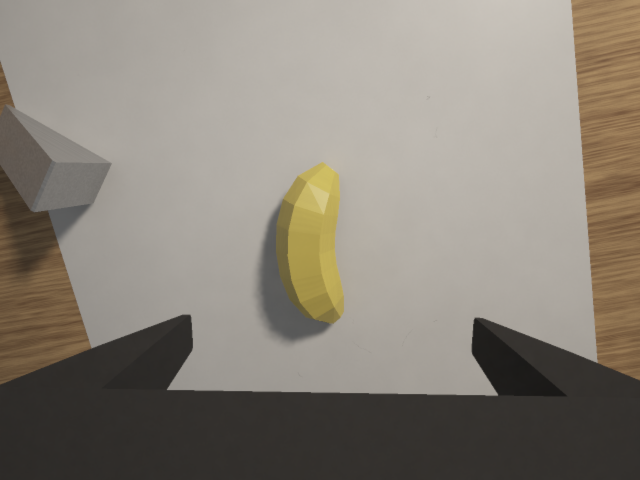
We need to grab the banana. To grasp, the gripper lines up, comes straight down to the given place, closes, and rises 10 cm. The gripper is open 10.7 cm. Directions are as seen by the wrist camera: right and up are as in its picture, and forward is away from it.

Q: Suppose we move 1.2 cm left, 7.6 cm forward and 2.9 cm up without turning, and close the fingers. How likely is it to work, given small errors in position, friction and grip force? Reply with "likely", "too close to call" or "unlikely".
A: too close to call

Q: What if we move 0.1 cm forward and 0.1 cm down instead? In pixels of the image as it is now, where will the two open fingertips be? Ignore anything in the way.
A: (192, 334) and (471, 337)

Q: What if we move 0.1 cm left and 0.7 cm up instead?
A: (190, 313) and (470, 316)

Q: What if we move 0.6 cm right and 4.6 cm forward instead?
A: (234, 309) and (448, 312)

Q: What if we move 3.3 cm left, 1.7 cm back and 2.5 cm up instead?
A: (80, 270) and (393, 272)

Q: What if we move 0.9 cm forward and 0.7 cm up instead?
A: (199, 309) and (463, 312)

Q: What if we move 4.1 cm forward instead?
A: (219, 311) and (439, 314)

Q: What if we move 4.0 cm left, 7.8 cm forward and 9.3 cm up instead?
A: (168, 142) and (351, 141)

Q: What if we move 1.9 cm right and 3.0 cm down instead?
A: (242, 409) and (524, 414)
